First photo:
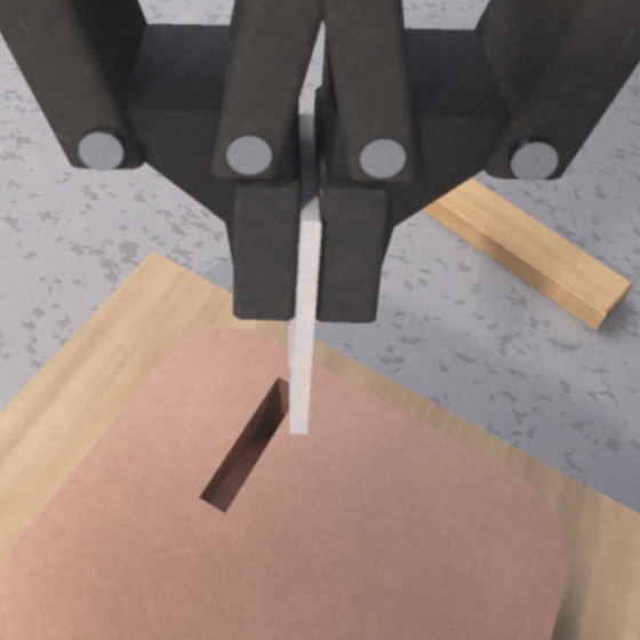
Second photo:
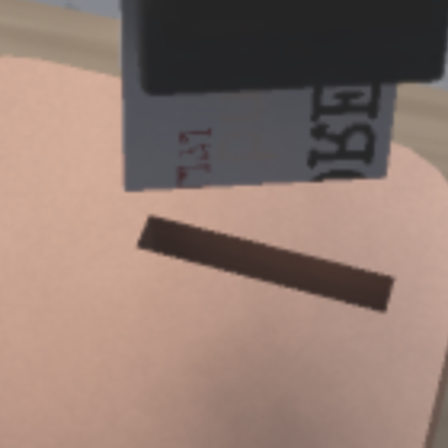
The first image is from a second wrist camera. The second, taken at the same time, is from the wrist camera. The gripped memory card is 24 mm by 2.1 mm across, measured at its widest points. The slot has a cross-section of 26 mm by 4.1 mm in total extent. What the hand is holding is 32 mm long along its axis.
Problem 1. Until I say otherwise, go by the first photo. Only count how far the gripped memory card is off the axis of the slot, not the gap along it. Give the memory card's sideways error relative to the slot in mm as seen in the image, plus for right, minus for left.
+2 mm
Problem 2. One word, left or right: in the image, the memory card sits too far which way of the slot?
right
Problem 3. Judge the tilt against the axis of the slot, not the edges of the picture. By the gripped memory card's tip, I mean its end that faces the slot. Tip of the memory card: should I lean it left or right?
Left.
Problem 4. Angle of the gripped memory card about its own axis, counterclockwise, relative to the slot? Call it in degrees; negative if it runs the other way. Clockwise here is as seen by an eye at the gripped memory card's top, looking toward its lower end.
+24
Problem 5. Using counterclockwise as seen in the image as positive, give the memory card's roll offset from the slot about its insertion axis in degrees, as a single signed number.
24
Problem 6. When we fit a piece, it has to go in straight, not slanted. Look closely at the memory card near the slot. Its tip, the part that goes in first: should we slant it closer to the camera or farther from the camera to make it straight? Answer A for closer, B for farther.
B
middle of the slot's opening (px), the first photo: (253, 440)
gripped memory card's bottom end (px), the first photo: (296, 367)
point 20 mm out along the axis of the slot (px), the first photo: (289, 350)
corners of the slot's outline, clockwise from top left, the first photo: (278, 376), (301, 389), (225, 513), (198, 497)
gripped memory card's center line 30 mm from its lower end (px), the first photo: (307, 177)
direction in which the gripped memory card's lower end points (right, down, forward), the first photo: [0.00, 0.83, 0.55]
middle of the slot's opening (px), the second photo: (263, 262)
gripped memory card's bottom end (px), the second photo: (254, 178)
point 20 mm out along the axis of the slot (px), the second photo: (254, 147)
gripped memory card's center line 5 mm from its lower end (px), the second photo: (256, 137)
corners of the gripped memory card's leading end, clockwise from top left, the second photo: (122, 177), (382, 164), (386, 179), (124, 193)
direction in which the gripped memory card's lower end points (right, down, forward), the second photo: [0.00, 0.83, 0.55]
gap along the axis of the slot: 17 mm
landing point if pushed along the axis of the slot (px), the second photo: (262, 277)
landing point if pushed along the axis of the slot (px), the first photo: (265, 444)
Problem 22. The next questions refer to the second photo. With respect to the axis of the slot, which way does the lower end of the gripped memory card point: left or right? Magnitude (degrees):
left, 5°
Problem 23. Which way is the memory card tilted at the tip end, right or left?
Left
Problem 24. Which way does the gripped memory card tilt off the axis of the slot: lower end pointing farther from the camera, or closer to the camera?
closer
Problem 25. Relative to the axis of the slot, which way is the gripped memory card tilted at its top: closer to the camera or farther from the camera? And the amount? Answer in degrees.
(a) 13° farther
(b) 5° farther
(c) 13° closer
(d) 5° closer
a
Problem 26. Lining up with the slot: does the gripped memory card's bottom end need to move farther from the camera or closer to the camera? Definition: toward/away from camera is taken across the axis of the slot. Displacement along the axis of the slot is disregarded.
farther
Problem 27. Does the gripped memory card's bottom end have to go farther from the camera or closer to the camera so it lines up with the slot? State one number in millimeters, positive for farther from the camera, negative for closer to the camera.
+2
